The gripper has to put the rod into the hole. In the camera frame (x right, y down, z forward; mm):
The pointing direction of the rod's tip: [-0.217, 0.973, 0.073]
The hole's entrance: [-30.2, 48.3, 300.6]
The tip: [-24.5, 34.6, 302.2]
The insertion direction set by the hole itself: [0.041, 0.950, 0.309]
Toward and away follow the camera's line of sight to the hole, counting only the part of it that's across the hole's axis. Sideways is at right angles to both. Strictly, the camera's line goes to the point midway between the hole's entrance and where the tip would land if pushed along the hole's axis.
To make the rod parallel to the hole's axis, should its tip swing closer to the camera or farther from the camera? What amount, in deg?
farther, 12 deg
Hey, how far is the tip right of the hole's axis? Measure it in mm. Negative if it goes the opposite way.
+7
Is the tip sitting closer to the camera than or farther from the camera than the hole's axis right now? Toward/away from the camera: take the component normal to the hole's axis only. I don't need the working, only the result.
farther
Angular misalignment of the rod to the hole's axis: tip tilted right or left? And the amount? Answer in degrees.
left, 16 deg
